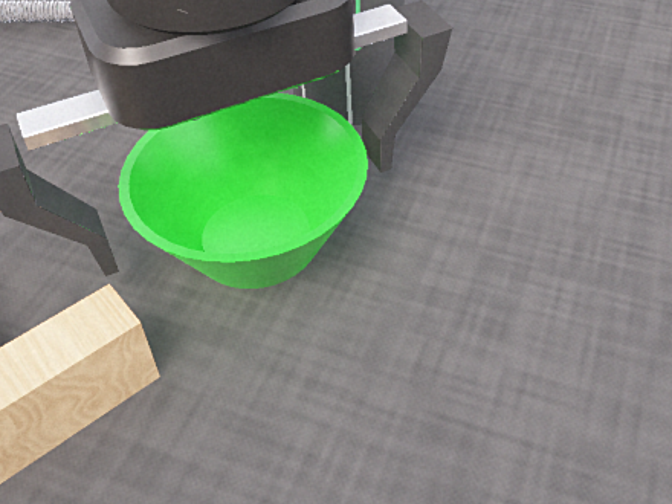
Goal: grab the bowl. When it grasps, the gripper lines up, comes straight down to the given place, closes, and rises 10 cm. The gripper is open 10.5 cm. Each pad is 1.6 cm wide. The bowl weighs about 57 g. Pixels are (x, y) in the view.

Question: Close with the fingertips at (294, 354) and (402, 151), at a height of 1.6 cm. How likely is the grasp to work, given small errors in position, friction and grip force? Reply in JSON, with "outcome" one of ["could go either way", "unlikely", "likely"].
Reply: {"outcome": "unlikely"}
